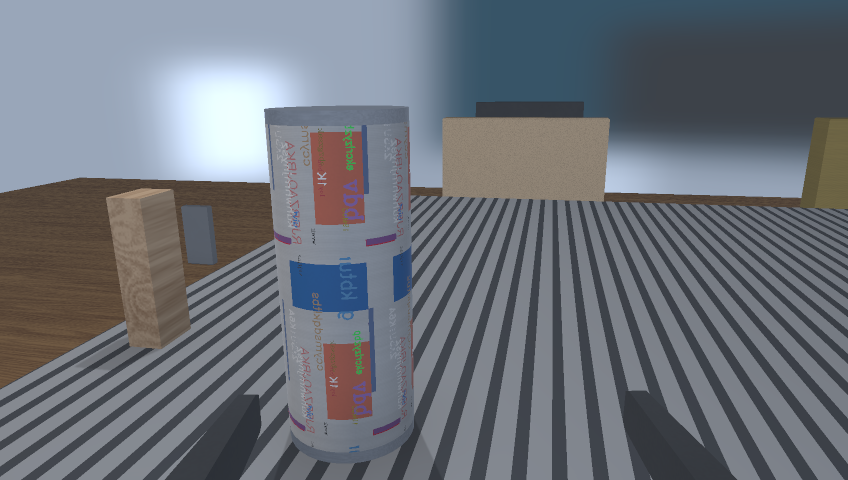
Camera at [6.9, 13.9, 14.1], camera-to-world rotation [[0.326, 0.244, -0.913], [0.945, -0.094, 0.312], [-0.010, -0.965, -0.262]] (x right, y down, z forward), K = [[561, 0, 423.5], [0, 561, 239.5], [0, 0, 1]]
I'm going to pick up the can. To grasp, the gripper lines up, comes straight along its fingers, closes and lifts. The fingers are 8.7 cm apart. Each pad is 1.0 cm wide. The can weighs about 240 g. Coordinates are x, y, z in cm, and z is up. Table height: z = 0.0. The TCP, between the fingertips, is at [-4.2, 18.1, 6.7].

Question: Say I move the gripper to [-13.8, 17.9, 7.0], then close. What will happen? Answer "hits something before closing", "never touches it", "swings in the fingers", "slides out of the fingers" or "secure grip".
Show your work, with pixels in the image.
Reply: Open fingertips: [239, 277] and [460, 275]
Their height above the table: 7.0 cm
Way in: clear.
The fingers overlap it by 2.1 cm from their tips.
Width at the pads: 5.0 cm
Once gripped, the pads press on it about 10° from head-on.
Weight: about 240 g
Center of mass: [346, 278]
The pads can hold that.
Answer: secure grip
